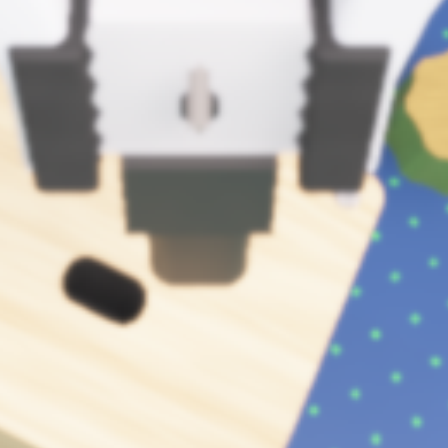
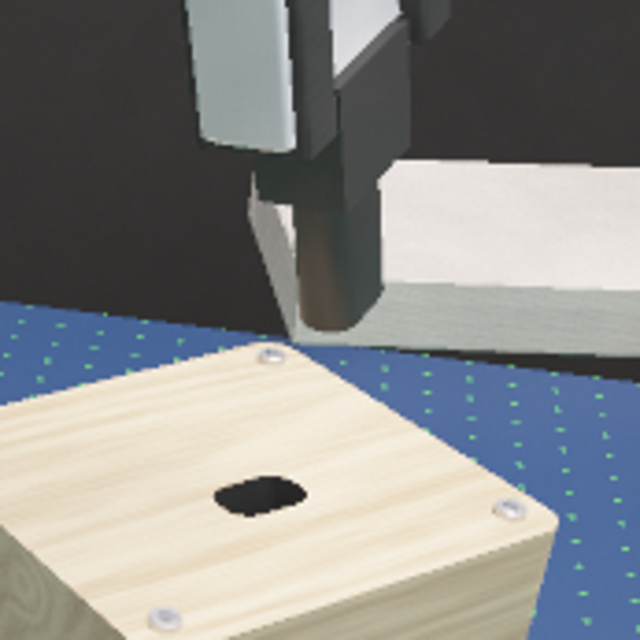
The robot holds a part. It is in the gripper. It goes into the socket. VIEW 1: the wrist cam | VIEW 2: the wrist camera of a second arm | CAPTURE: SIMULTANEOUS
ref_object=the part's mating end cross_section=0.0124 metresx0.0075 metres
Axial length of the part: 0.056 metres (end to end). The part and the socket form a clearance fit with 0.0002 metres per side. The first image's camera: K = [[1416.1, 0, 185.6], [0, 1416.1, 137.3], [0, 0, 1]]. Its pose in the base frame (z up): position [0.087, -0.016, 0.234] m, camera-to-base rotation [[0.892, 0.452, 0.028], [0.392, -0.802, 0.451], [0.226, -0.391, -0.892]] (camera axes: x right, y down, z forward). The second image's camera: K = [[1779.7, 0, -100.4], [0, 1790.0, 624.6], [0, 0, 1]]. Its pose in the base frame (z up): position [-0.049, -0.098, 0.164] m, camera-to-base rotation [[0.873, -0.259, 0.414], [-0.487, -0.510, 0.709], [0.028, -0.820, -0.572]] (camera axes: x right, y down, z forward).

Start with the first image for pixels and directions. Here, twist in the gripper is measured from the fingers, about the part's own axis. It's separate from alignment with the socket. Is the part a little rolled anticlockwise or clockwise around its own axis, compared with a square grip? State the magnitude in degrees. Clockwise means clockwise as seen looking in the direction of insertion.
0 degrees

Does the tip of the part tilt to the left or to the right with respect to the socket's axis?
Right

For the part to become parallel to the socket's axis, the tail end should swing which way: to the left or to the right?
Right

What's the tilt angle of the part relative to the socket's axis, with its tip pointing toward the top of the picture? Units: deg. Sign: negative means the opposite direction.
-7

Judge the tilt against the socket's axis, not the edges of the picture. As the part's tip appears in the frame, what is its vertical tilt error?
Tip tilted down

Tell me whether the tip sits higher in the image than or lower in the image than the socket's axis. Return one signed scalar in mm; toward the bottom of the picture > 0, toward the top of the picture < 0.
+3

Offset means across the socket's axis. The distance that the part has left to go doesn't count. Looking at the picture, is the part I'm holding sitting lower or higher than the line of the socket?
lower

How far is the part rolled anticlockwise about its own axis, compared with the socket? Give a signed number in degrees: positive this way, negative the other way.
+23

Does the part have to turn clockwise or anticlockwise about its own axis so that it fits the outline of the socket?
Clockwise

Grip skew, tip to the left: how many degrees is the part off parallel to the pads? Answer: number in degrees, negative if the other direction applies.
0
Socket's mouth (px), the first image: [104, 290]
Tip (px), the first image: [199, 261]
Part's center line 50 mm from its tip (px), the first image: [199, 29]
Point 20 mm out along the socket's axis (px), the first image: [132, 244]
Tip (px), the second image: [342, 305]
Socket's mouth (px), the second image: [260, 495]
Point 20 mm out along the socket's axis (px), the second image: [283, 355]
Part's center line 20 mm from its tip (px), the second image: [333, 159]
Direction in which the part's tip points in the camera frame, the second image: [0.21, 0.73, 0.65]
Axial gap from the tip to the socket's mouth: 25 mm
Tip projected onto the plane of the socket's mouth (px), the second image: [310, 481]
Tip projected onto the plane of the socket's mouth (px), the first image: [157, 317]

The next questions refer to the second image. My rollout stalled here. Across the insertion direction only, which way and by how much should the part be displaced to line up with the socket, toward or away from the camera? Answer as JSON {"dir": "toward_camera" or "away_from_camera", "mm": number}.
{"dir": "toward_camera", "mm": 6}

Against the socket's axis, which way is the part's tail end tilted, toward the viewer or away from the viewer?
Toward

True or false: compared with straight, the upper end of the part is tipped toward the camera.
True
